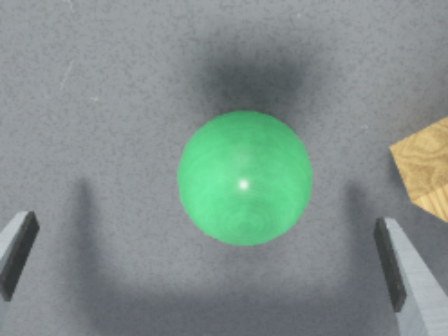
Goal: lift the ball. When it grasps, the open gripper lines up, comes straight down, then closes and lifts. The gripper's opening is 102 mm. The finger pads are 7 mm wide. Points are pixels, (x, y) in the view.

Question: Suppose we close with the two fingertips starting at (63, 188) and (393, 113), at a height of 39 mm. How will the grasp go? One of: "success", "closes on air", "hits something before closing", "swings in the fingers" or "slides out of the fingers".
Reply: closes on air
